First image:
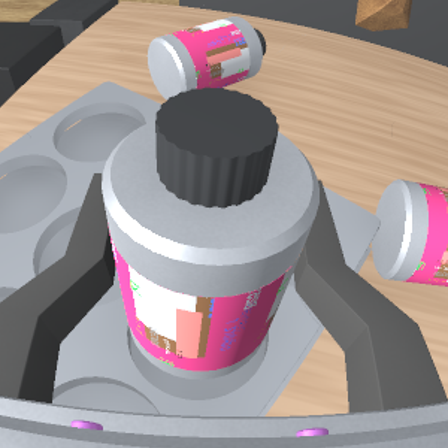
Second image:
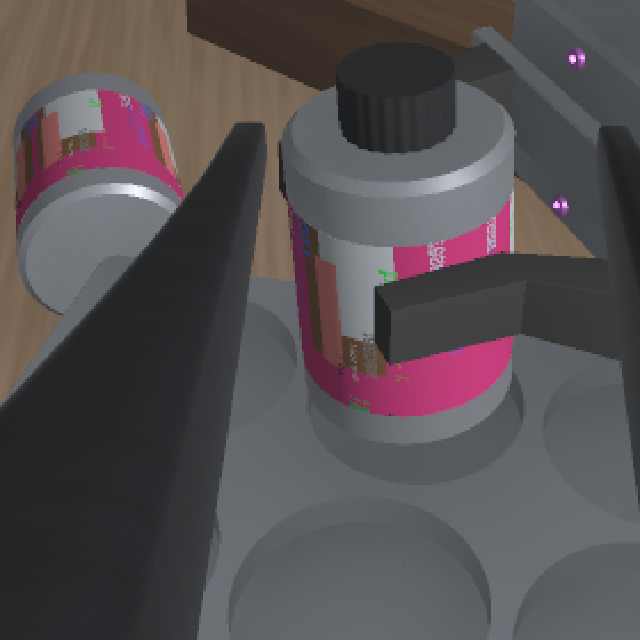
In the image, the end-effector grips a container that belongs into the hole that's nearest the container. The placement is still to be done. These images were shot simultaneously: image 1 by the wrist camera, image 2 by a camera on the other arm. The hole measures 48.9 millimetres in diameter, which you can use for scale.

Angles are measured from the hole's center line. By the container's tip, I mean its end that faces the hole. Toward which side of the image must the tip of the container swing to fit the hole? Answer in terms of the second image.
Left

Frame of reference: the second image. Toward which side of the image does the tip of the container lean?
Right

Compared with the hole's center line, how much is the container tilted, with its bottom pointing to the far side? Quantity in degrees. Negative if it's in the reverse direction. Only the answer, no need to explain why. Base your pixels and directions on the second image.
-1
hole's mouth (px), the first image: [198, 331]
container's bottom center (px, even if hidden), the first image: [198, 316]
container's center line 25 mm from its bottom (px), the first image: [202, 274]
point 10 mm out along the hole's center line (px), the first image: [198, 319]
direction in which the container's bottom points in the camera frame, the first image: [-0.05, 0.63, 0.77]
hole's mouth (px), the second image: [416, 398]
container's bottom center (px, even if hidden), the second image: [409, 374]
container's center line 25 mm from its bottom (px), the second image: [405, 284]
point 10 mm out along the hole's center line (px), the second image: [417, 365]
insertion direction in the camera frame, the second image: [-0.04, 0.87, 0.50]
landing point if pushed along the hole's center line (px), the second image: [408, 401]
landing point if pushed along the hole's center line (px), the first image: [198, 325]

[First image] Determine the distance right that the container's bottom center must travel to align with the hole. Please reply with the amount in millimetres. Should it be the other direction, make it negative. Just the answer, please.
0.0
